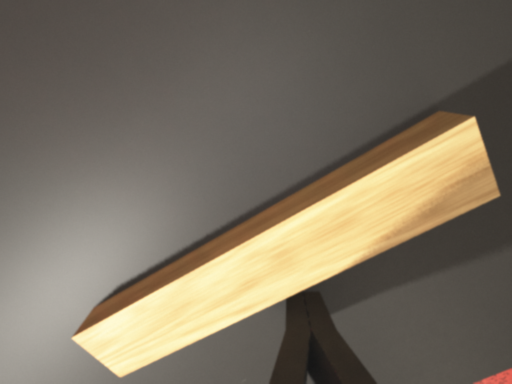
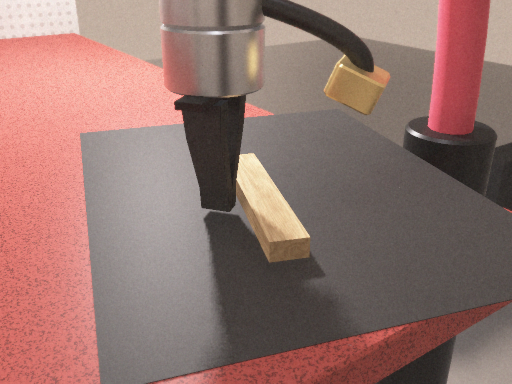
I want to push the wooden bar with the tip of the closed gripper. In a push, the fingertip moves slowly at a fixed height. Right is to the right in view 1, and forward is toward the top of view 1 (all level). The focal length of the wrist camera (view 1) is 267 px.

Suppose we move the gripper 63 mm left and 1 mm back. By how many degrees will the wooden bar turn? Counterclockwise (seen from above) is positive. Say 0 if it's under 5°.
-15

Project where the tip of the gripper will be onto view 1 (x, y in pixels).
(155, 313)

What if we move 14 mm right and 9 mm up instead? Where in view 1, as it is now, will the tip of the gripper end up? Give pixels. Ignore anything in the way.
(340, 332)

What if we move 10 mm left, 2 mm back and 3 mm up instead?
(279, 322)
